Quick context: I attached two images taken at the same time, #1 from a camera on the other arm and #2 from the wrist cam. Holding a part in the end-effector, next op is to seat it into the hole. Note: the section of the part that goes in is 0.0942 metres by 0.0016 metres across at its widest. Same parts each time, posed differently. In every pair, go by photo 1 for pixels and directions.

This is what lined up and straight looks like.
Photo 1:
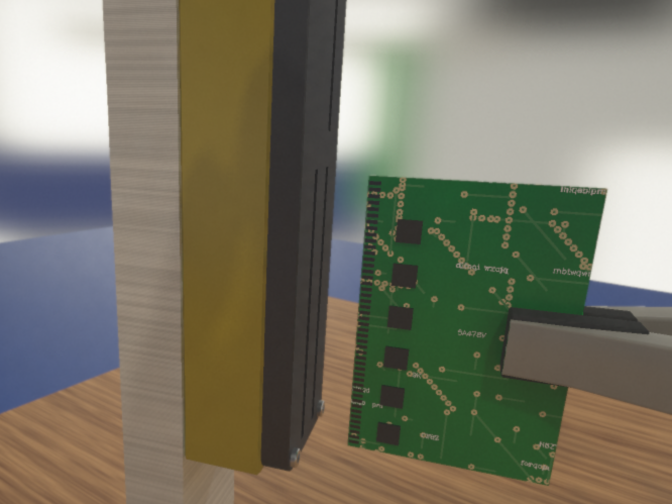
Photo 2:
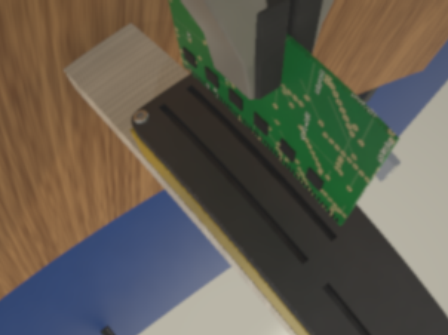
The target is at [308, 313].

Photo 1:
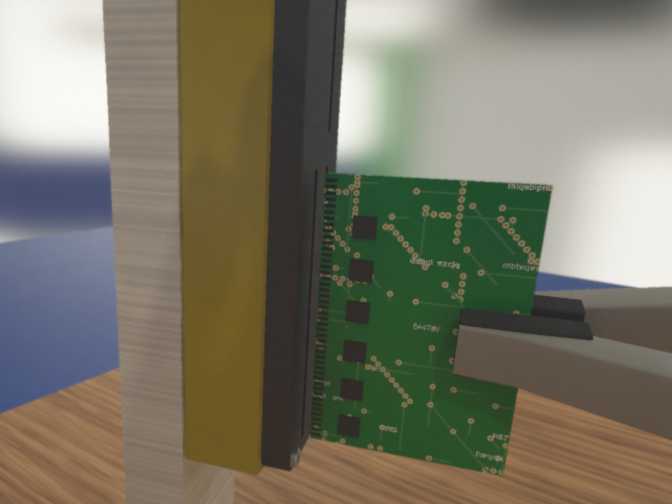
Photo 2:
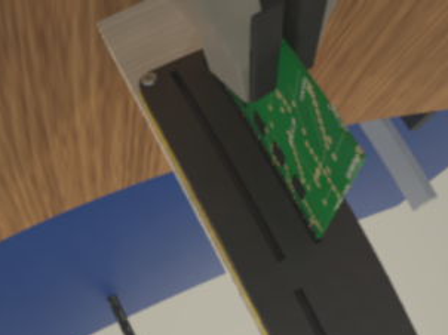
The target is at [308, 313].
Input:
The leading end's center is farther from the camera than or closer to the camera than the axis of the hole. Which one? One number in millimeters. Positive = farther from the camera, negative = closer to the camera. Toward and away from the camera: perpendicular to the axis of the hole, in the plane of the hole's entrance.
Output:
-0.1

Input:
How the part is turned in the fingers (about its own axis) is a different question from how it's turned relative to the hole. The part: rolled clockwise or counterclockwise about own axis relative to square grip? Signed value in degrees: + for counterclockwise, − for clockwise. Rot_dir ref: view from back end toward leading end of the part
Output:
-12.4

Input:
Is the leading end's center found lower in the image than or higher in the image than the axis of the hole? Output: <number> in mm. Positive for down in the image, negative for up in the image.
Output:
-0.1

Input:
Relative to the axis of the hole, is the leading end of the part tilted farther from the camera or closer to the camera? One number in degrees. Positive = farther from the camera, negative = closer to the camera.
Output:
0.0
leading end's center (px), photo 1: [317, 313]

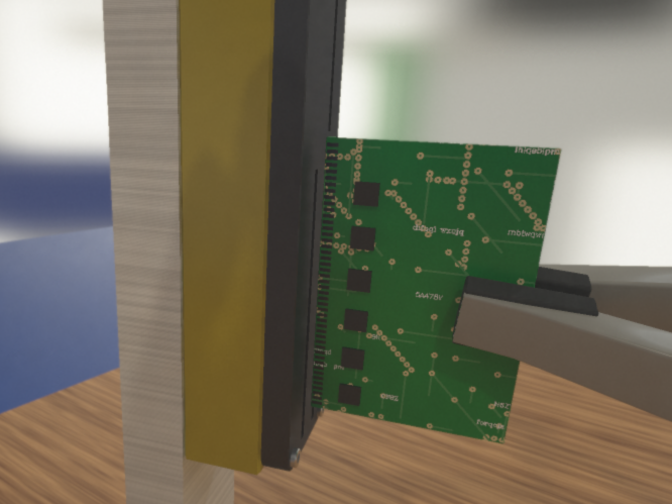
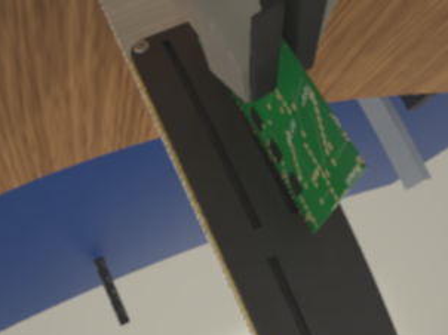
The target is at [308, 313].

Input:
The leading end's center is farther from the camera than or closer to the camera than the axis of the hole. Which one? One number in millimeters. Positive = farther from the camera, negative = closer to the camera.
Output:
-3.1

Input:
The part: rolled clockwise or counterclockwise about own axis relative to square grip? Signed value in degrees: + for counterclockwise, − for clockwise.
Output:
-12.0

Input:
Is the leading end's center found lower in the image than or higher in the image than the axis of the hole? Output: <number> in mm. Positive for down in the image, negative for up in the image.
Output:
-10.7

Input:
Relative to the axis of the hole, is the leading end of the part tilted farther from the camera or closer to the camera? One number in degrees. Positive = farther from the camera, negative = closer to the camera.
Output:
-0.2
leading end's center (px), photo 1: [318, 282]

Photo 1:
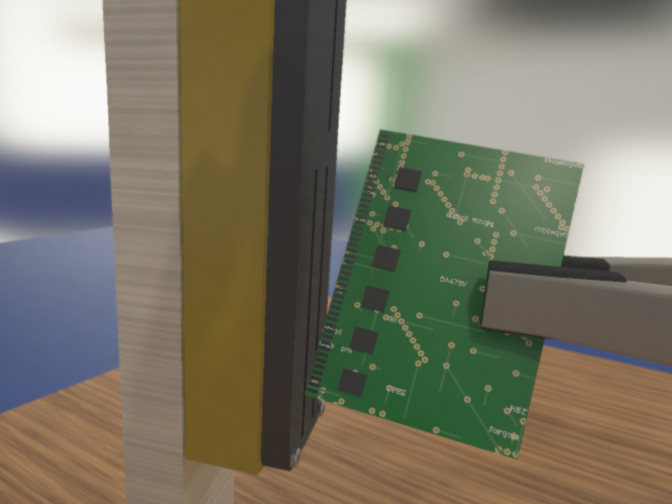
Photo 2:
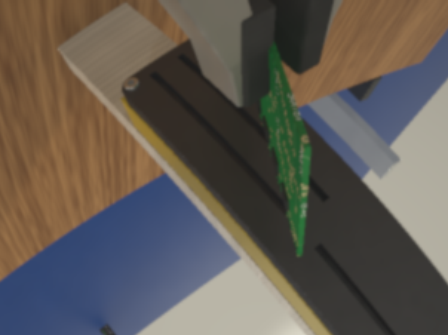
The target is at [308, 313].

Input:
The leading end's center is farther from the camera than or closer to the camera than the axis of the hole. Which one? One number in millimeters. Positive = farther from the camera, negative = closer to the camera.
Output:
-0.4

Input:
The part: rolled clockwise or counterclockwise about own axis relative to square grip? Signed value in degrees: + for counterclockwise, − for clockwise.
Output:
-27.7

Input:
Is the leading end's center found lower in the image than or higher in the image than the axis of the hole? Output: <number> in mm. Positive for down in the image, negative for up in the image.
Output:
-19.9

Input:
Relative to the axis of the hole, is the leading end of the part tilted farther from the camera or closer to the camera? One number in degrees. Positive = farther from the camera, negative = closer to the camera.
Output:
-1.7
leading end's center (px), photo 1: [343, 257]
